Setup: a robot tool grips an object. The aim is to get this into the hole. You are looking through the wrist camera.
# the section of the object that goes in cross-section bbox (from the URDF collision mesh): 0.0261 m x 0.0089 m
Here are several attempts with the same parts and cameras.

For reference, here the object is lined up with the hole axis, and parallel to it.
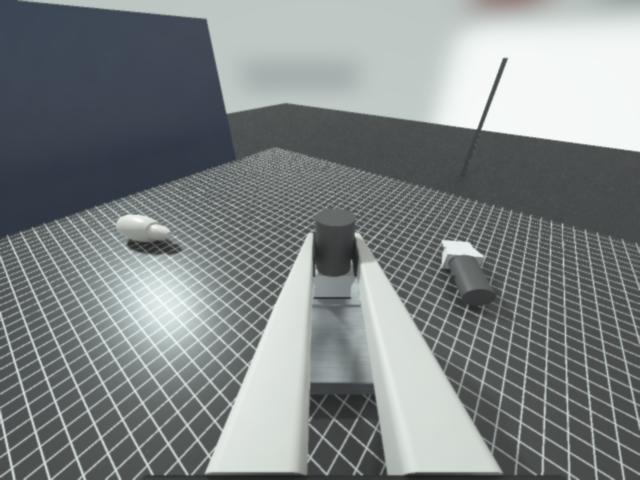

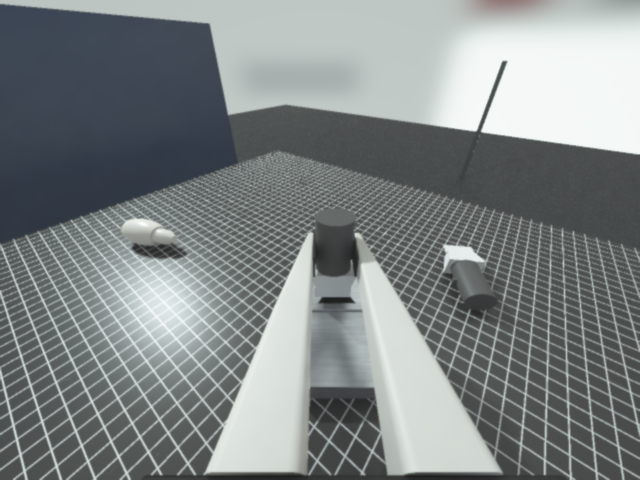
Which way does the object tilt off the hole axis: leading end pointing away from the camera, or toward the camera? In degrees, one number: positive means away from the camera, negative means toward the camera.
0

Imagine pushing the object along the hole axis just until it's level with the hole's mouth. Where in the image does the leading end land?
(331, 297)

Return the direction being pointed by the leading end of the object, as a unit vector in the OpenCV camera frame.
[0.00, 0.79, 0.61]

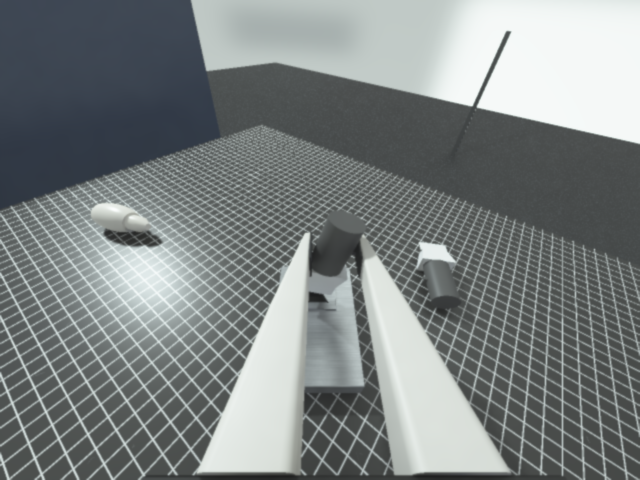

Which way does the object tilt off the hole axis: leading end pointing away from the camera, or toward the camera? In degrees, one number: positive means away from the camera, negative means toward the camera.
-2

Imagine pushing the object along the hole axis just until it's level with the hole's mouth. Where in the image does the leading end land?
(313, 296)

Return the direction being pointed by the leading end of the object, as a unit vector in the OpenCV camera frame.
[-0.30, 0.70, 0.64]

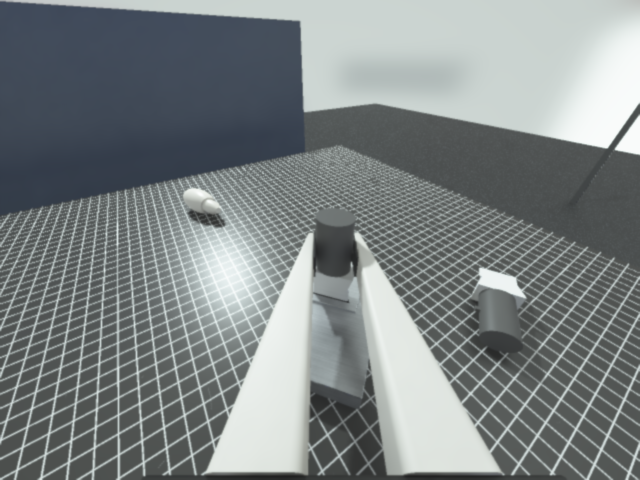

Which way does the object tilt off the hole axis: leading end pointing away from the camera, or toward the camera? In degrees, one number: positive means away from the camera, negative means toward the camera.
0

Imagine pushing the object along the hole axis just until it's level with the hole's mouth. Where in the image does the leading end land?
(332, 292)

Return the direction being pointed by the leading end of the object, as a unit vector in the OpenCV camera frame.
[0.00, 0.79, 0.61]

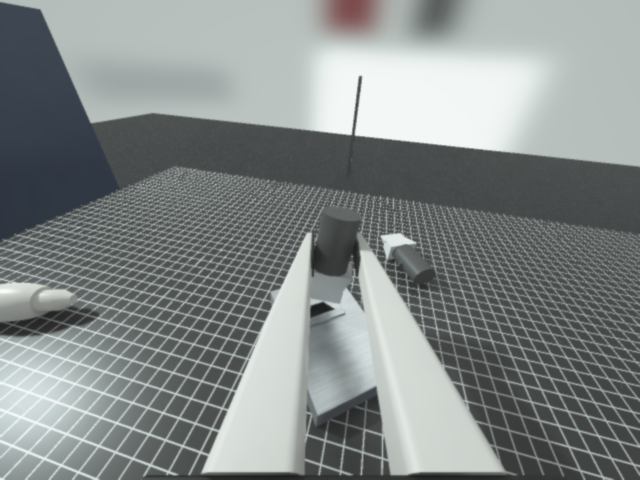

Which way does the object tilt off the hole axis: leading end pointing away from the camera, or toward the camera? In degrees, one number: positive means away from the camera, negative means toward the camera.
-5

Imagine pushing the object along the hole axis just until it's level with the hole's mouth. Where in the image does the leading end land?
(321, 307)

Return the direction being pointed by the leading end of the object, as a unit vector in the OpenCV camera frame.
[-0.17, 0.85, 0.49]

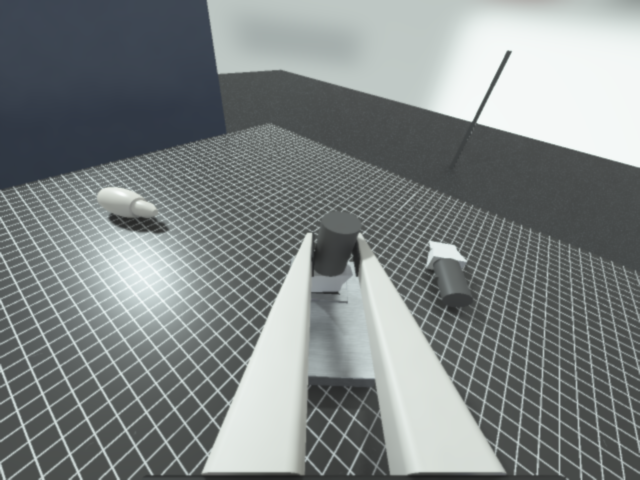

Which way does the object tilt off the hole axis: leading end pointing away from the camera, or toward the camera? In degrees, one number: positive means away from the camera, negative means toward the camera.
2

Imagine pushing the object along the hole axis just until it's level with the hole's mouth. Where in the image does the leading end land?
(322, 287)

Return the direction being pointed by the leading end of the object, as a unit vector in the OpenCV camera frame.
[-0.16, 0.70, 0.70]

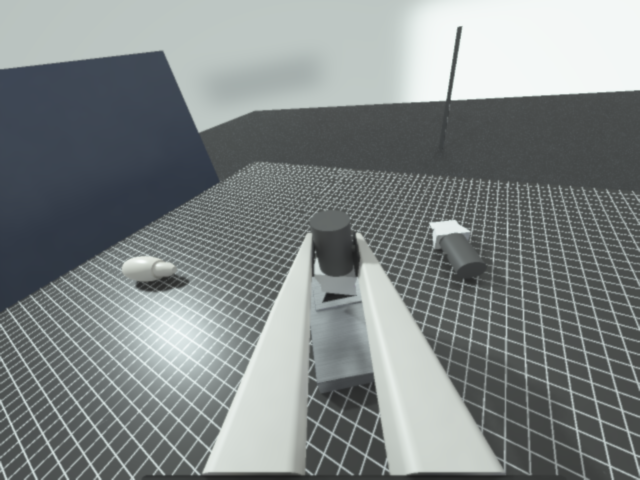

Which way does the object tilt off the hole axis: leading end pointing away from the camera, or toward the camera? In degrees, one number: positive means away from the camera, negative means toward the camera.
4

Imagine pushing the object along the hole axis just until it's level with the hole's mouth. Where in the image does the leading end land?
(341, 298)

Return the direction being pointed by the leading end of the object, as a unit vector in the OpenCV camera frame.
[0.14, 0.73, 0.67]

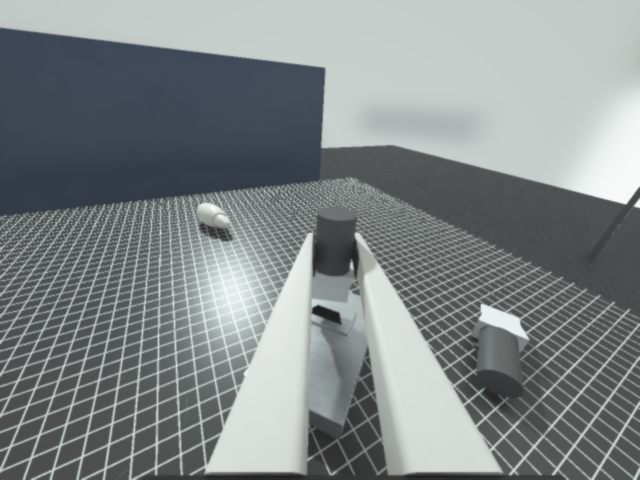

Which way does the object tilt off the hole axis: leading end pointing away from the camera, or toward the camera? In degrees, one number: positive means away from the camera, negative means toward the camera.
0

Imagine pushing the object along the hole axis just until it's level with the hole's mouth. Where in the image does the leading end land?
(328, 308)

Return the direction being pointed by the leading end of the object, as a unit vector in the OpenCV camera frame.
[-0.05, 0.86, 0.51]
